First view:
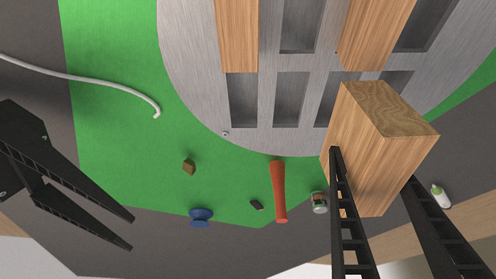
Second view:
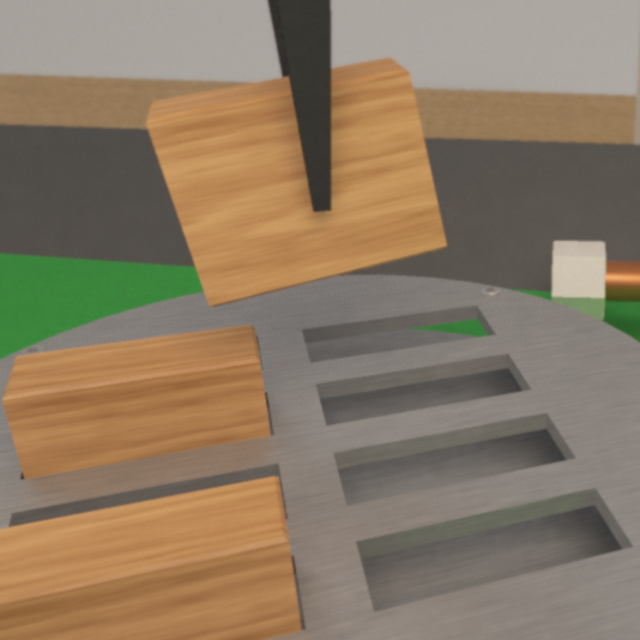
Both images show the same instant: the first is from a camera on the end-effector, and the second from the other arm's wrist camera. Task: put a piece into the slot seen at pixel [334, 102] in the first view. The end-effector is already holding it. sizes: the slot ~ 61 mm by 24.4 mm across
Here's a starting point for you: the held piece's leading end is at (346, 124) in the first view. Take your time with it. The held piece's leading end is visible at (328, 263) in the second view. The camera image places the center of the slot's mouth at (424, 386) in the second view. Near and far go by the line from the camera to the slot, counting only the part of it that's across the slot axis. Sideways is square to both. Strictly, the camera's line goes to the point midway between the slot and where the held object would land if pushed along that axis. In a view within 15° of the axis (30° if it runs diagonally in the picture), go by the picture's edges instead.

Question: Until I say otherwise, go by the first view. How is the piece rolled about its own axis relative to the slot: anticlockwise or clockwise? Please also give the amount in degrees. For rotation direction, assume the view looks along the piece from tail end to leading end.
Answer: clockwise, 1 deg
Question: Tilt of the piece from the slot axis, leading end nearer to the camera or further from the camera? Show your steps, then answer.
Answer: If it were straight, the piece would be seen about 50° from end-on
It's seen about 45° from end-on
Its tail end leans 50 - 45 = 5° nearer to the camera, so its leading end points further from the camera
So: further
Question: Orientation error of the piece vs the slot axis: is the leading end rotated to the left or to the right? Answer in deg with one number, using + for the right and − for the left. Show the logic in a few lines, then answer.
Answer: Leading end at (346, 124)
30 mm back along its center line: (367, 159)
If it were straight, that would be at (360, 164)
The difference has a component of 7.8 px to the right
At about 2.07 px/mm, that's 7.8 / 2.07 = 3.8 mm
Its tail end leans asin(3.8 / 30) = 7° that way, so its leading end points to the left
So: -7
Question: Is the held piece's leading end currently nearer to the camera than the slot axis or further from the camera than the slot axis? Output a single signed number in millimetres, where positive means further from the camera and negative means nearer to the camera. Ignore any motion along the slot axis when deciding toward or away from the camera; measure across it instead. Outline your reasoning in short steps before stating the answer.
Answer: The first view: leading end at (346, 124), slot at (334, 102)
The second view: leading end at (328, 263), slot at (424, 386)
Let g be the gap along the axis, d the offset away from the first view's camera, and s the offset to the right in the first view
s ≈ 2.3 mm
In the first view it looks 14.8 mm out along the axis: 0.71 g + 0.71 d - 0.01 s = 14.8
In the second view it looks -22.9 mm across the axis (right is positive): 0.77 d - 0.64 s = -22.9
Solving: g = 48.7 mm, d = -27.8 mm
So: -27.8
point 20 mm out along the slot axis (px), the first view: (340, 119)
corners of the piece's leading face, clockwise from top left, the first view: (341, 82), (380, 80), (349, 155), (320, 157)
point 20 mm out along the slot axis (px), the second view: (420, 328)
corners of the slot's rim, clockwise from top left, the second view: (315, 384), (508, 353), (531, 389), (326, 425)
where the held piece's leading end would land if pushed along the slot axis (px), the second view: (344, 421)
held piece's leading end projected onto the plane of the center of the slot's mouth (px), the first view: (329, 77)
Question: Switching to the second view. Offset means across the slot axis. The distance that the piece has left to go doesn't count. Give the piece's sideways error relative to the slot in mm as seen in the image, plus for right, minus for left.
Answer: -23.6 mm
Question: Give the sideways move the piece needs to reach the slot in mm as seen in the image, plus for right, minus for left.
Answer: +23.6 mm
